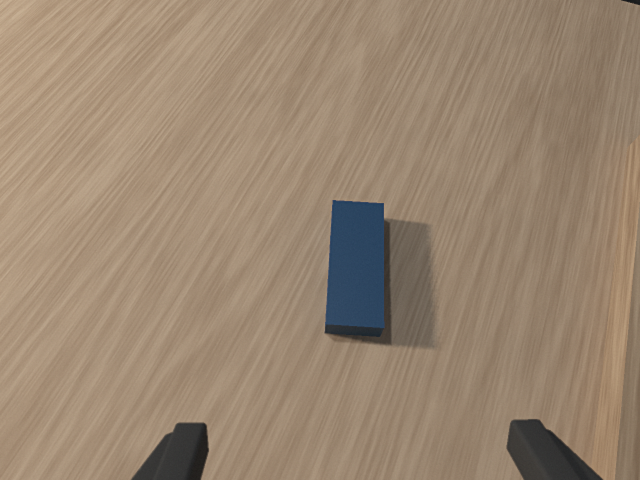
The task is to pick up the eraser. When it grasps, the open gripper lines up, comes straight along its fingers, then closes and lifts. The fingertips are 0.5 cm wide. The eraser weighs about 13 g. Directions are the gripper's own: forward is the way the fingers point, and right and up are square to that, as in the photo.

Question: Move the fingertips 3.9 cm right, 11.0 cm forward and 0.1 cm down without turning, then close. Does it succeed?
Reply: No.

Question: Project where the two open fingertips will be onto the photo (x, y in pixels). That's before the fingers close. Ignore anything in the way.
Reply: (350, 259) and (492, 259)

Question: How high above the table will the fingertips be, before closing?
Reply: 0.6 cm

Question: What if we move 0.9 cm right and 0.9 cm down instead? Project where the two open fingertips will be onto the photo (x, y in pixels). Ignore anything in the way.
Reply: (254, 472) and (543, 469)

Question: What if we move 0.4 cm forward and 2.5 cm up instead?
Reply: (203, 318) and (515, 317)

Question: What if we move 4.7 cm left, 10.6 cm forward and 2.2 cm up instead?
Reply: (143, 210) and (296, 210)

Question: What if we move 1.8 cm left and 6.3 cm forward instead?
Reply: (193, 304) and (377, 303)

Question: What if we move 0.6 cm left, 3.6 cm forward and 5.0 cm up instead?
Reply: (199, 168) and (448, 169)
